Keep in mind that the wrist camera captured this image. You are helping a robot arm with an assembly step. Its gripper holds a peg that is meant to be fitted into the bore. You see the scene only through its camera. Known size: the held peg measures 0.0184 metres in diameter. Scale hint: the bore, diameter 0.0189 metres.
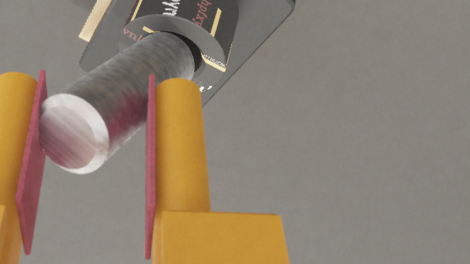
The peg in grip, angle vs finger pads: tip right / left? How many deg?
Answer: 25° right
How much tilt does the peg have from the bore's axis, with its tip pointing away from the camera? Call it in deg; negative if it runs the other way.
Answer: 23
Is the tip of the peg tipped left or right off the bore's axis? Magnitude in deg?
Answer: 15° right
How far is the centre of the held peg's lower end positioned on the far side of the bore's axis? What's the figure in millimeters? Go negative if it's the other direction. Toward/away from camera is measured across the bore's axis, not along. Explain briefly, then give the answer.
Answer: Tip at (167, 60), bore at (170, 57)
Gap along the axis ≈ 4.9 mm
Pushed straight in, it lands at (171, 49)
Its miss has a component of 8.0 px toward the camera
Scale that way ≈ 2.28 px/mm
Offset = 8.0 / 2.28 = 3.5 mm
So: -3.5
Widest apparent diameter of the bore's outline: 63 px
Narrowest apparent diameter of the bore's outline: 42 px
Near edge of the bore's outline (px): (177, 36)
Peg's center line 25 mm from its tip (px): (129, 89)
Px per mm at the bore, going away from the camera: 2.2
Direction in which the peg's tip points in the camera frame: [0.44, -0.27, 0.86]
